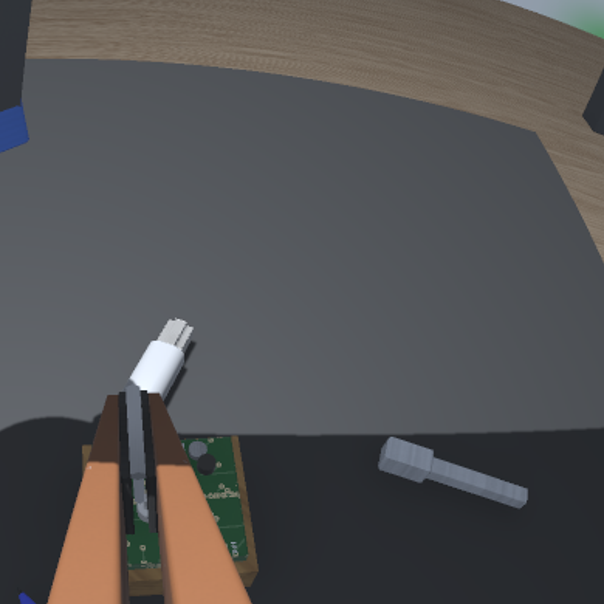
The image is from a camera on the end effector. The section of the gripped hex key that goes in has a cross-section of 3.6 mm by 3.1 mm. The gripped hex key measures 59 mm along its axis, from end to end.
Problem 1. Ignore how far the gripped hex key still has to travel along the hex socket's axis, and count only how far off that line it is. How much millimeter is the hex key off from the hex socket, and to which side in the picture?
3.1 mm to the left

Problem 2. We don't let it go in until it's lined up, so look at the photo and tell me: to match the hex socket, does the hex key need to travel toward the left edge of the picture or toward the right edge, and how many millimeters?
Toward the right edge, 3.1 mm

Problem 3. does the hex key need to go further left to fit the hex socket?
no

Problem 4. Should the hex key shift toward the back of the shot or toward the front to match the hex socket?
Toward the back

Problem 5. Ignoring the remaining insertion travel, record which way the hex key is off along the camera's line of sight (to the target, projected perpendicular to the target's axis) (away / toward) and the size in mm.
Toward, 2.0 mm

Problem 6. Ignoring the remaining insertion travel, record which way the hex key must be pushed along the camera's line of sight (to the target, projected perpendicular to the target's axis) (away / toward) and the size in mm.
Away, 2.0 mm
